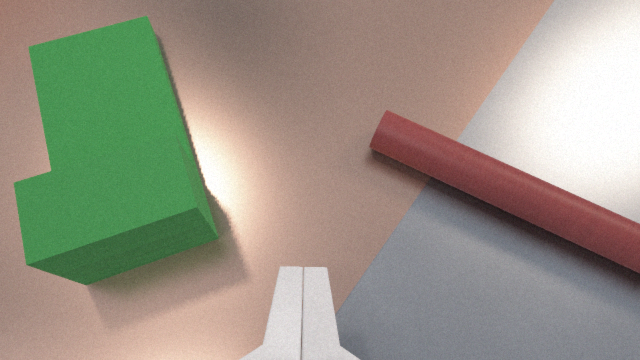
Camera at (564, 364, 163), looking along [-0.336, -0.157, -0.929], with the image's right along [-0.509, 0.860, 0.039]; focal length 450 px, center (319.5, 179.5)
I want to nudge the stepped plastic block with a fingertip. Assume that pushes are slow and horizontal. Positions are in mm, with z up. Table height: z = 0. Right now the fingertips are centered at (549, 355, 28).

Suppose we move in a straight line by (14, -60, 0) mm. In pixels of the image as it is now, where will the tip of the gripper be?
(110, 230)

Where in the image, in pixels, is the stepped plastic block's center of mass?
(120, 162)

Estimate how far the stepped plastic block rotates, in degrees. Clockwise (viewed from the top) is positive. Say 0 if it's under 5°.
13
